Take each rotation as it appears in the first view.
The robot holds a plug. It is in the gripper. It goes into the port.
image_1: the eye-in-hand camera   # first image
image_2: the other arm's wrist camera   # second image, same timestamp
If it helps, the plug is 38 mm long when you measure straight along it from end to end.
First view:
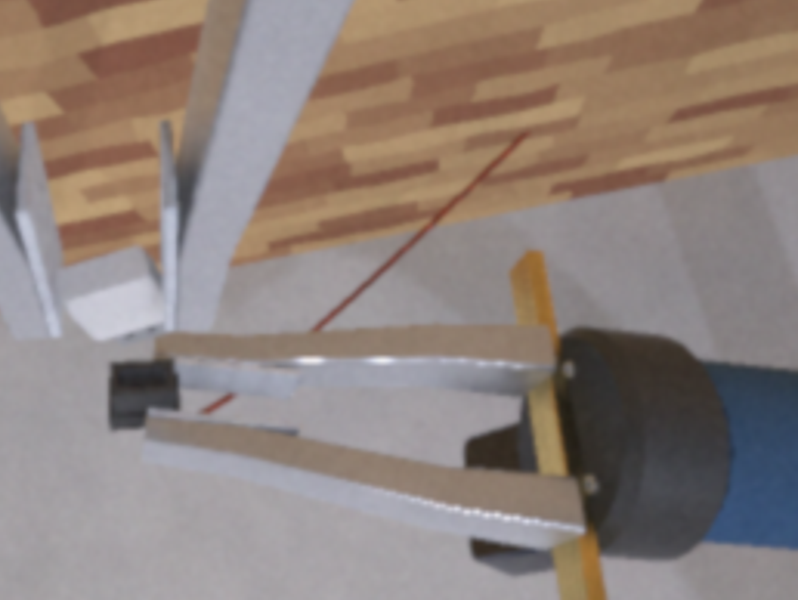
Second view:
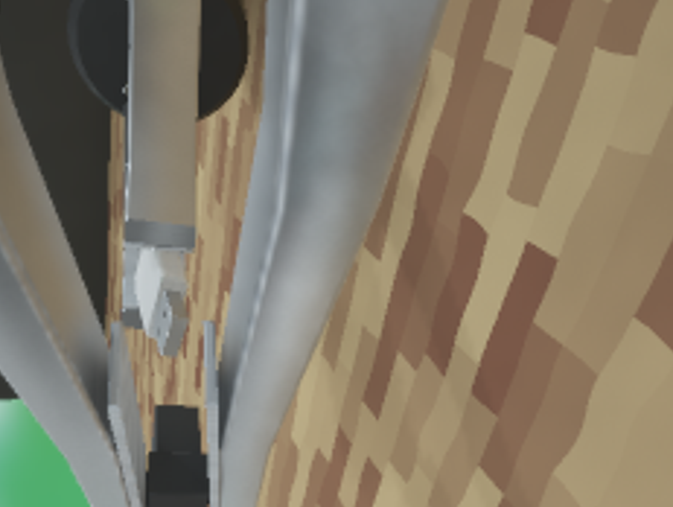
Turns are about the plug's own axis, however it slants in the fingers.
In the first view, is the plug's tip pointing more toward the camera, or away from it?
away
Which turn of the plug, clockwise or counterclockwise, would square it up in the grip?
clockwise
